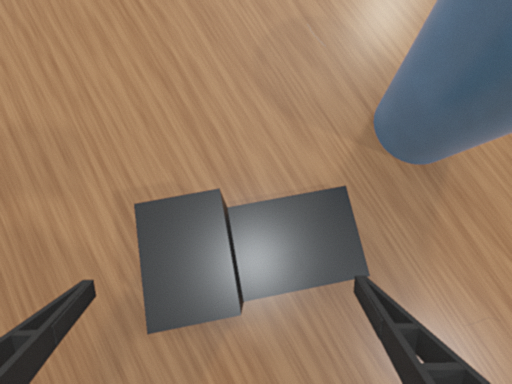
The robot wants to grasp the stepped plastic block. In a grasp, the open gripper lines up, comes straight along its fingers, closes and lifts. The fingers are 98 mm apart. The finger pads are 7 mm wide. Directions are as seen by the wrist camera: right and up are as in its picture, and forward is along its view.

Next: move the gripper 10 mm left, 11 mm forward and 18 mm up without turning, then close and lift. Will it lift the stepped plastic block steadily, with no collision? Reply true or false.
true

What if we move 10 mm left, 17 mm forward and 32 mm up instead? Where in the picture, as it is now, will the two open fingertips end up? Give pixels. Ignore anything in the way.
(91, 201) and (317, 199)
